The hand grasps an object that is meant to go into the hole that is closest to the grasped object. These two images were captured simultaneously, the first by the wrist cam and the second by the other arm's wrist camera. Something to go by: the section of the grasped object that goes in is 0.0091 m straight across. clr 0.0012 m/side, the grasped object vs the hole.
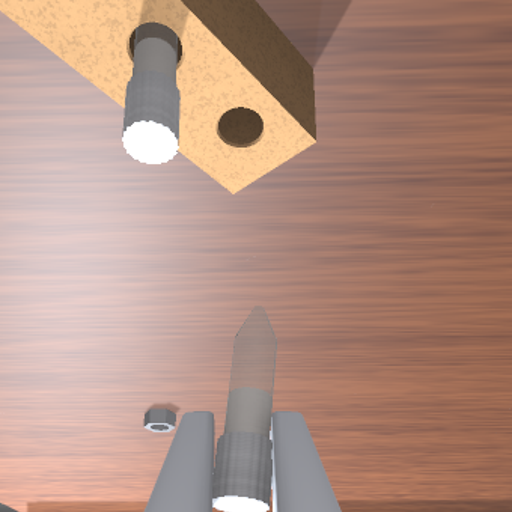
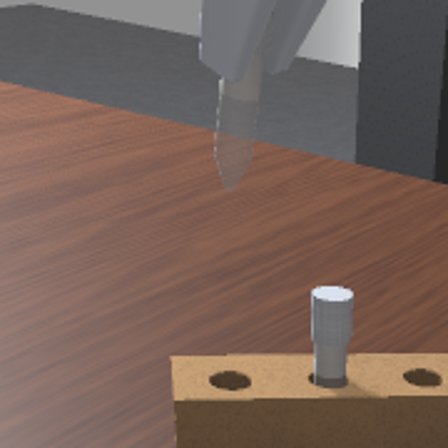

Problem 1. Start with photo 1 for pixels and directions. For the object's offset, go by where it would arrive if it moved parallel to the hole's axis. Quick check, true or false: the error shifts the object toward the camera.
True
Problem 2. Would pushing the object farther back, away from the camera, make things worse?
No
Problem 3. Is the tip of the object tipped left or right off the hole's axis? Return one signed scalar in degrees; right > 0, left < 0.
5
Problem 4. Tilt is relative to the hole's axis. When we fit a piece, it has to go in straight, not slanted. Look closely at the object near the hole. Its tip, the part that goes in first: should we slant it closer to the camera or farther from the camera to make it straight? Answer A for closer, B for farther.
A
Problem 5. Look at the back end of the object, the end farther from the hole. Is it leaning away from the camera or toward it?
Toward it
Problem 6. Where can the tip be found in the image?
x=259, y=308
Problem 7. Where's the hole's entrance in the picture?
x=240, y=128
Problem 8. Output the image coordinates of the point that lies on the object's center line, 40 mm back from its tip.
x=242, y=481
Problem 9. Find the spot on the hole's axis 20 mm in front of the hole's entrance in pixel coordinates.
x=240, y=194
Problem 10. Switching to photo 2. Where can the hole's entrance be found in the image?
x=231, y=380
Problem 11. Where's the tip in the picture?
x=229, y=190
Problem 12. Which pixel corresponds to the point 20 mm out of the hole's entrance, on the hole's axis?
x=229, y=311
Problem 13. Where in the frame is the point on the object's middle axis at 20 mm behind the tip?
x=238, y=104
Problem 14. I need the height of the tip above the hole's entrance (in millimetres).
53.3 mm
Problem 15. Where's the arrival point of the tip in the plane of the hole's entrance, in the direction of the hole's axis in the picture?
x=234, y=389
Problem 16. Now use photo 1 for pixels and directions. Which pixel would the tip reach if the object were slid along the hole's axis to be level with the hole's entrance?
x=257, y=114
